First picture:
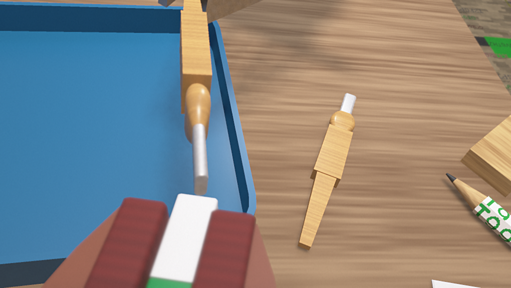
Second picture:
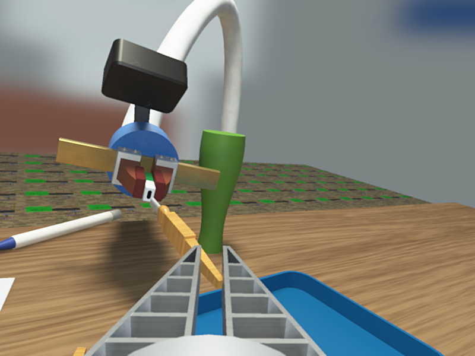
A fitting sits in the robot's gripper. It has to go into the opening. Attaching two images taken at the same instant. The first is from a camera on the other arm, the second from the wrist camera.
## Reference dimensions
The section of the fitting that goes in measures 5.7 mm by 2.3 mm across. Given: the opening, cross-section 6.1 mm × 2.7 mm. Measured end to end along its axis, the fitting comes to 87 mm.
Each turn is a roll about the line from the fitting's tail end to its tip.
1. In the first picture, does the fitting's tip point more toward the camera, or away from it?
Toward

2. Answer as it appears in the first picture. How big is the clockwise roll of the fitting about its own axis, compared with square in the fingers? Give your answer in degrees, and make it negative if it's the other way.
-9

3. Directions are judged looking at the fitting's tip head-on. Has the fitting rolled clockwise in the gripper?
No
